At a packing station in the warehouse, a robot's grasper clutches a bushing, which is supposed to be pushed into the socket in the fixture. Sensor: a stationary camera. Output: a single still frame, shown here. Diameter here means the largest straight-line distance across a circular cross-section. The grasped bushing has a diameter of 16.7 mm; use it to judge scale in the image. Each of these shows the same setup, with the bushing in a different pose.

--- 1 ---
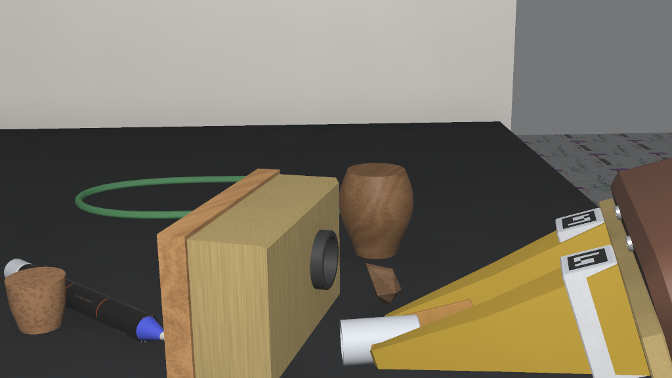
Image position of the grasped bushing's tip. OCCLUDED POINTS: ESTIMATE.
[341, 342]

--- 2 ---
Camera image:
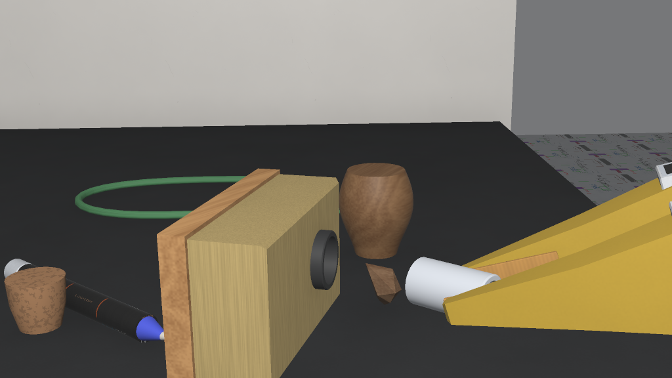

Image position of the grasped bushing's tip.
[419, 280]
